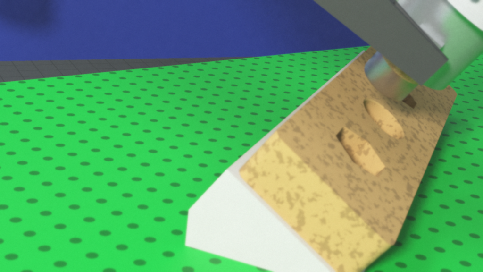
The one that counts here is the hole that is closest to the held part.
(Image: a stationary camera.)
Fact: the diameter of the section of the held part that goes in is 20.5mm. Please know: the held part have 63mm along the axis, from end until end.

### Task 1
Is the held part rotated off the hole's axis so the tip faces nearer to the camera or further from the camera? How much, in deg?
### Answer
further, 6°

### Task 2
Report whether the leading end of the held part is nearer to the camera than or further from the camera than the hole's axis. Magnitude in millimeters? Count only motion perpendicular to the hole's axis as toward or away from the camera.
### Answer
nearer, 4.2 mm

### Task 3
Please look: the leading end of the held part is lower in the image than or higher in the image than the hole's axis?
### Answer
higher
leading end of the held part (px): (383, 82)
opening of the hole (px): (383, 118)
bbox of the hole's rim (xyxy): [364, 99, 403, 138]
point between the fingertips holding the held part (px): (442, 63)
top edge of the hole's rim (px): (365, 100)
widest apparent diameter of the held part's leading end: 49 px
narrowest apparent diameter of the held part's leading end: 19 px
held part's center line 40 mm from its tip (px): (455, 9)

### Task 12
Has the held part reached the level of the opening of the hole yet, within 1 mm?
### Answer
no
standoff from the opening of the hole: 11.8 mm
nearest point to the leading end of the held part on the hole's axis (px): (404, 98)
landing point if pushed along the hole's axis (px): (363, 102)
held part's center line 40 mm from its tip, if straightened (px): (458, 8)
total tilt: 6°
